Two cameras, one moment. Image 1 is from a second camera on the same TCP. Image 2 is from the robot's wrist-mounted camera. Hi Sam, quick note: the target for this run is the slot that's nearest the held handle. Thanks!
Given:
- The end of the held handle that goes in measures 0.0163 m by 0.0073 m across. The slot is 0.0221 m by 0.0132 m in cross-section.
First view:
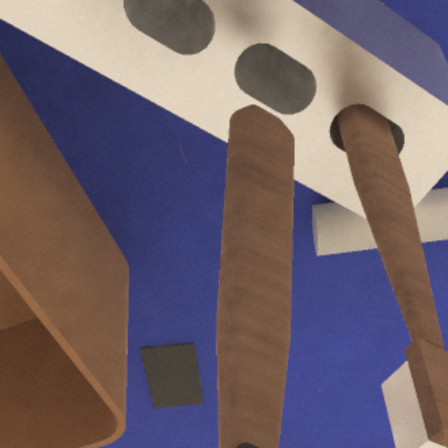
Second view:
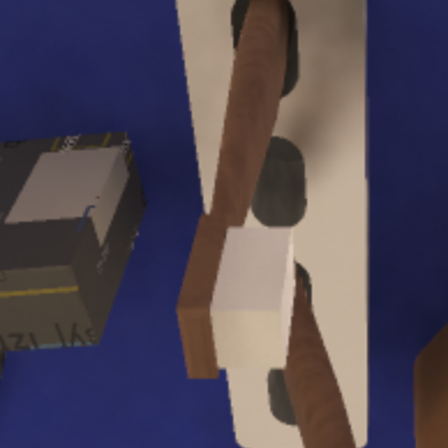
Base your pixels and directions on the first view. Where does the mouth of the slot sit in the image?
(275, 80)
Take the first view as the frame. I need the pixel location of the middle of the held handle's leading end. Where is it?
(263, 118)
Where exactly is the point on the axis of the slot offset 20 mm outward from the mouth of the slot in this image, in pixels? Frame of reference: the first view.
(284, 124)
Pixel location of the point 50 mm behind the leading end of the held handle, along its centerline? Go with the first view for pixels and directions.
(255, 298)
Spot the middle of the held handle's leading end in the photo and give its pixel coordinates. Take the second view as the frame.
(271, 260)
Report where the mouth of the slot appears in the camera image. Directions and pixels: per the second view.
(276, 184)
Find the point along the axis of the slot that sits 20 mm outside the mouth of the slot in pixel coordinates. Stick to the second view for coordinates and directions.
(269, 228)
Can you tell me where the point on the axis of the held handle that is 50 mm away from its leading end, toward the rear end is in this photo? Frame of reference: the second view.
(315, 398)
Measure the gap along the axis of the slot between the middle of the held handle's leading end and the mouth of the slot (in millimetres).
23 mm
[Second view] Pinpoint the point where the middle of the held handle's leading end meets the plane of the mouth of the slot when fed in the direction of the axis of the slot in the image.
(279, 209)
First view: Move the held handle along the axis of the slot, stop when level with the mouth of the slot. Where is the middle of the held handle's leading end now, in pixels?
(255, 68)
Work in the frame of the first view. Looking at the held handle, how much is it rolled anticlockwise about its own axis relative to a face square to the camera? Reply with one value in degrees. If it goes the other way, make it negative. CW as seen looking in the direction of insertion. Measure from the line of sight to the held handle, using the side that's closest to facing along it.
-32
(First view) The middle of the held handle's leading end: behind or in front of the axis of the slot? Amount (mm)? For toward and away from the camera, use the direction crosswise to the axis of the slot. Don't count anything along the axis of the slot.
In front, 4 mm
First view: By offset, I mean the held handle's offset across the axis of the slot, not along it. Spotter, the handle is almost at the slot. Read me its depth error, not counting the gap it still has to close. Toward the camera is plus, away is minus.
+4 mm
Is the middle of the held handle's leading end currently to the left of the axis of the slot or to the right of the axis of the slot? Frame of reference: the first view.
Left
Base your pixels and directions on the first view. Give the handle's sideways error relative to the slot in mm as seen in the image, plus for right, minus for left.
-5 mm
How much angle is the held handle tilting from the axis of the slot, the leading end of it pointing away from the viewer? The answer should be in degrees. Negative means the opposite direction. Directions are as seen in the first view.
-11
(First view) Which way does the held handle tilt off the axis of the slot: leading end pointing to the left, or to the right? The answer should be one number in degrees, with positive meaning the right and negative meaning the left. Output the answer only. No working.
9
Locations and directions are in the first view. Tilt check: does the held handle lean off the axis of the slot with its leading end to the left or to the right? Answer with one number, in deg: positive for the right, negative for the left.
9
